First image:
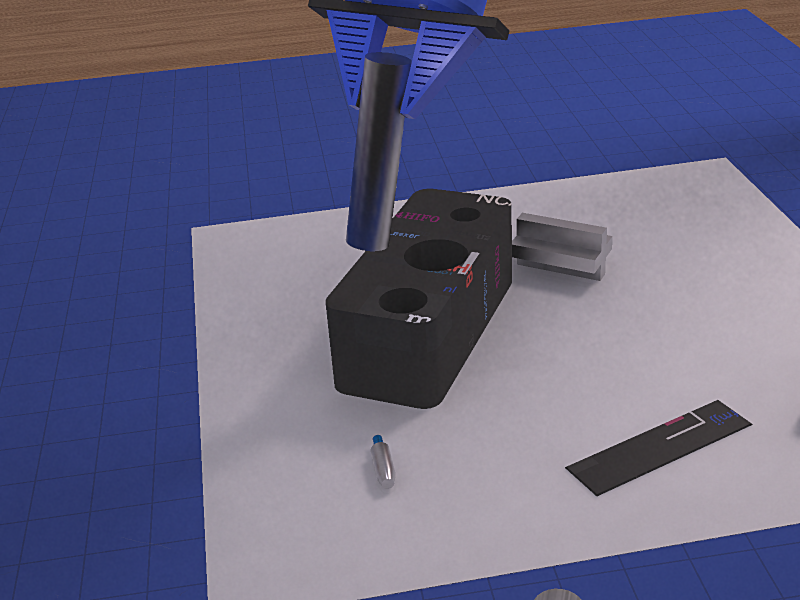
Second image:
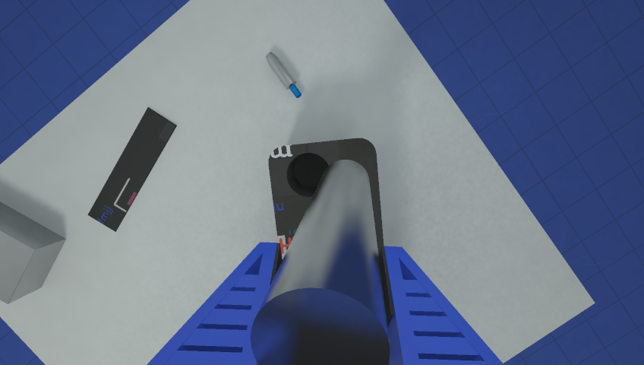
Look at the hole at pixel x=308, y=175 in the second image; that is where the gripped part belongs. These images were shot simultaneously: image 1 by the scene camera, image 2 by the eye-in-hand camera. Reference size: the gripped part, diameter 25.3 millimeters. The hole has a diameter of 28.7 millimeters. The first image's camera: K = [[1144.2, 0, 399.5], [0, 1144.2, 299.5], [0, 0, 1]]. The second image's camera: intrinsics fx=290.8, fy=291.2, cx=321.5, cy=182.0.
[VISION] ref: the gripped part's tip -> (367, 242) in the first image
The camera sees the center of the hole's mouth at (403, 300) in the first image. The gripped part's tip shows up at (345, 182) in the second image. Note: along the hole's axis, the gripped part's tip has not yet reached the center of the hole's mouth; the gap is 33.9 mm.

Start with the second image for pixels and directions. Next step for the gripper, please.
Tilt the gripped part's tail end 6.4° right and 9.2° up in the image, pivoting on its tip. Shift the gripped part 21.5 mm left. Then push it straight in.
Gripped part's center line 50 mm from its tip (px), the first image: (376, 160)
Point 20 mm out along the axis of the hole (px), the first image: (401, 270)
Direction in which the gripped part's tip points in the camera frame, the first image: [-0.12, 0.89, 0.44]
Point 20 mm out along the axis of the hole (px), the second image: (306, 178)
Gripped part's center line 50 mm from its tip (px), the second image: (339, 220)
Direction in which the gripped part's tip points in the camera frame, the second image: [0.12, -0.28, 0.95]
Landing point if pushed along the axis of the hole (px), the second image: (341, 176)
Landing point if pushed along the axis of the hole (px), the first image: (371, 292)
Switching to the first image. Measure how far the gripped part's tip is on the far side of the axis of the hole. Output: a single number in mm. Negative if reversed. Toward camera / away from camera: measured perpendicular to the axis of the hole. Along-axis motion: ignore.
11.6
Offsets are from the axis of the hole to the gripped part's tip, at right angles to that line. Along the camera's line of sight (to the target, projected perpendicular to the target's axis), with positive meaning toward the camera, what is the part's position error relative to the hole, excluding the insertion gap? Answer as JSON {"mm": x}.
{"mm": -11.6}
